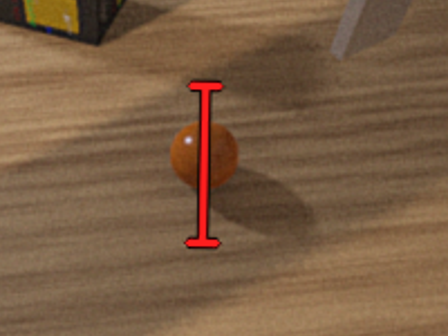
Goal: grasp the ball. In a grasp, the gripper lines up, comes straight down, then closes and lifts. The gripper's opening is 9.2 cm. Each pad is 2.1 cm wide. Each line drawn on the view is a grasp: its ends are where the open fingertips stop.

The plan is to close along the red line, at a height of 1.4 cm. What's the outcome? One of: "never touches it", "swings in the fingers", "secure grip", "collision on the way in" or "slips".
secure grip
